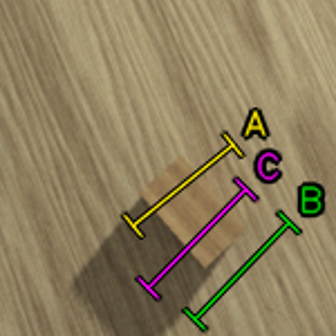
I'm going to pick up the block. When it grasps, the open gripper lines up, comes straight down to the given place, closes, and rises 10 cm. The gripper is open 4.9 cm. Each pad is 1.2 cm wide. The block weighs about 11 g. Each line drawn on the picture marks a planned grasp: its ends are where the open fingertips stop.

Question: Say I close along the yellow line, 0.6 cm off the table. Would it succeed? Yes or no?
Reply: Yes
